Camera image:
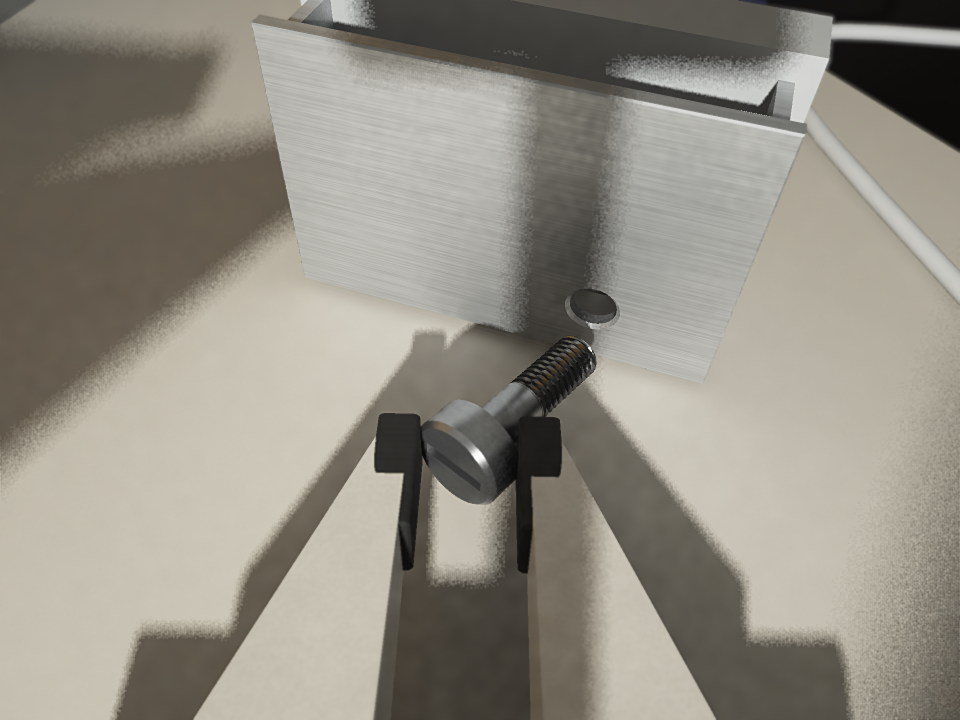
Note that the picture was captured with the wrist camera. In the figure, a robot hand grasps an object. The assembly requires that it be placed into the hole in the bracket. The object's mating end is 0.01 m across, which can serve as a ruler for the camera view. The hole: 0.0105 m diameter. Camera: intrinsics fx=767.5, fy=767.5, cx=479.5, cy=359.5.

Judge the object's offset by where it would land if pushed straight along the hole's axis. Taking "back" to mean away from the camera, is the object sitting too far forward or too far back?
too far back
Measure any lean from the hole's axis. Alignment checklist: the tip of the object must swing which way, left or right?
left
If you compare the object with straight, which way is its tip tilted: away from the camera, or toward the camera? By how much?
Away from the camera, 3.0 degrees
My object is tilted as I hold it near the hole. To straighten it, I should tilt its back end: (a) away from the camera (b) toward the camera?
a
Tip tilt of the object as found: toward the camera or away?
As found, the tip is tilted 3.0° away from the camera.
